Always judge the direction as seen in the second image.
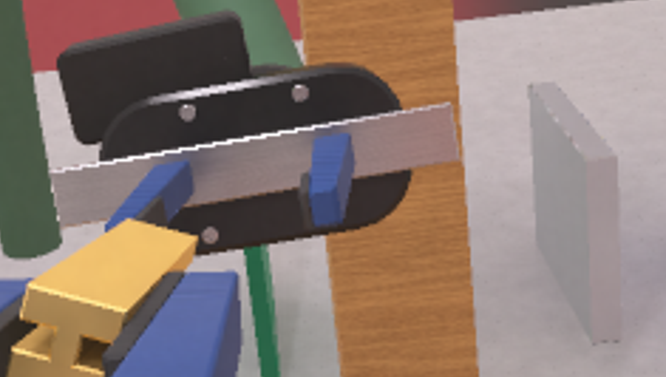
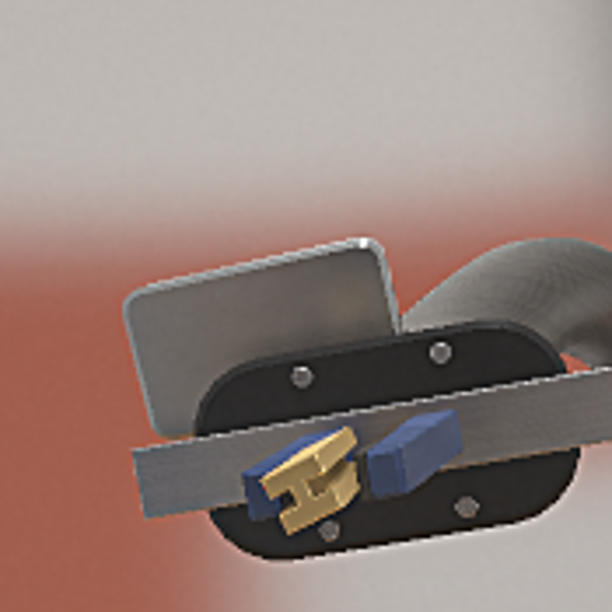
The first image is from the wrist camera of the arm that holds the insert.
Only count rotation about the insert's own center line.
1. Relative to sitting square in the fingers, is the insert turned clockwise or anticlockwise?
Anticlockwise
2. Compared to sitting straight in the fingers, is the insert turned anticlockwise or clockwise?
Anticlockwise
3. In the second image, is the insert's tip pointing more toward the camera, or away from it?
Toward
